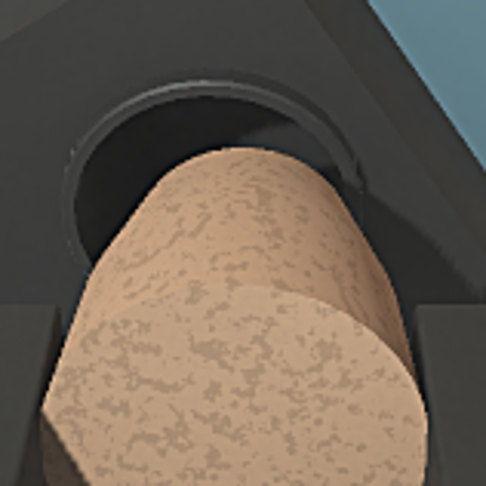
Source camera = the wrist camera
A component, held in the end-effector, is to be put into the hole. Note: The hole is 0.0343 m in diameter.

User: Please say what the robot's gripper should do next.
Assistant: Tilt the component's back end 2 deg away from the camera, pivoting on its leading end. Shift the component 4.1 mm left and 2.4 mm away from the camera. Then push it straight in.
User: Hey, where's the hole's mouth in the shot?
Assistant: (211, 214)
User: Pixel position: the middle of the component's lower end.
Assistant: (243, 243)
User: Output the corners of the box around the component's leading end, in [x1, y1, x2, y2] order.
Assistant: [135, 148, 352, 332]
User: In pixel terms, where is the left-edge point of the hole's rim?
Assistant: (74, 206)
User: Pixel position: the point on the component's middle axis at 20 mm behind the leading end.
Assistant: (236, 402)
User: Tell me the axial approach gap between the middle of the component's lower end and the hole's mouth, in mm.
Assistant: 6.7 mm
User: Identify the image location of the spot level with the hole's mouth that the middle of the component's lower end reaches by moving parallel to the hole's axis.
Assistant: (245, 200)
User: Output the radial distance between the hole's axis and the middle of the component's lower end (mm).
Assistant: 4.7 mm
